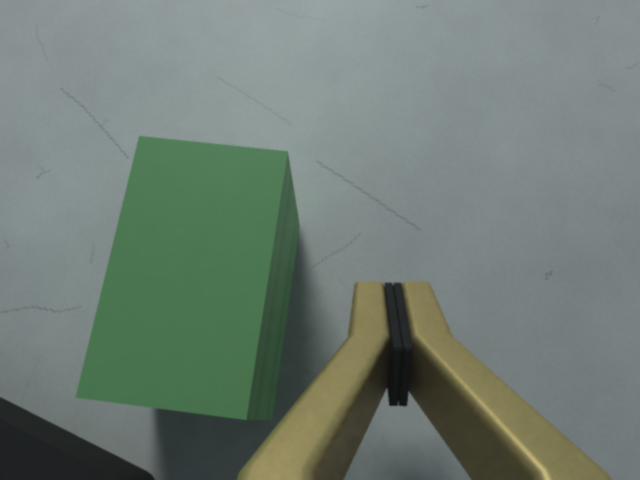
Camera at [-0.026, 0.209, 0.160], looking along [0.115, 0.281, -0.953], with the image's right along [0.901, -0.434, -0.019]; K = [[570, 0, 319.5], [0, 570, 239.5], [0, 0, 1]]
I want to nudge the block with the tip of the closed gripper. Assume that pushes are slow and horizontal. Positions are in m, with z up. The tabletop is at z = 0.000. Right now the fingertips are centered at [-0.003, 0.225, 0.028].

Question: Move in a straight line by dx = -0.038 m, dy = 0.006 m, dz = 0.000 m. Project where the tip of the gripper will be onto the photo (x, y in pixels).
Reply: [232, 355]

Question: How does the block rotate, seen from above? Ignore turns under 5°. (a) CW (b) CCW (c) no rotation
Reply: a

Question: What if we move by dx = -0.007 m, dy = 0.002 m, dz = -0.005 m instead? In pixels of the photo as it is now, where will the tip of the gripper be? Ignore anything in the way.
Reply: [360, 318]
